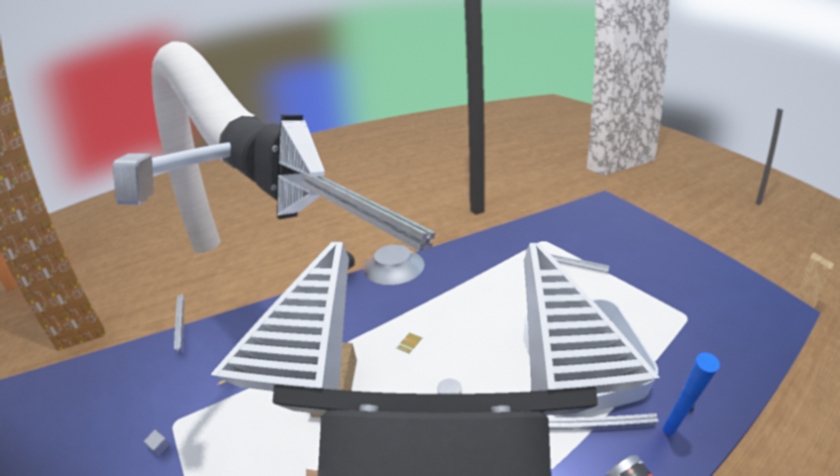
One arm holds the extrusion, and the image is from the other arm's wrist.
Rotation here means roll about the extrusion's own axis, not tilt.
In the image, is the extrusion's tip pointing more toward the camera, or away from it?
Toward

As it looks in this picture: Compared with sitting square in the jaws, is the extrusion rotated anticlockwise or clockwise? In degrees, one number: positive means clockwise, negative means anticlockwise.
+7

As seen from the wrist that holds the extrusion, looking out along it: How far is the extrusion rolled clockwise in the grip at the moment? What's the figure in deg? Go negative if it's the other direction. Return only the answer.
-7
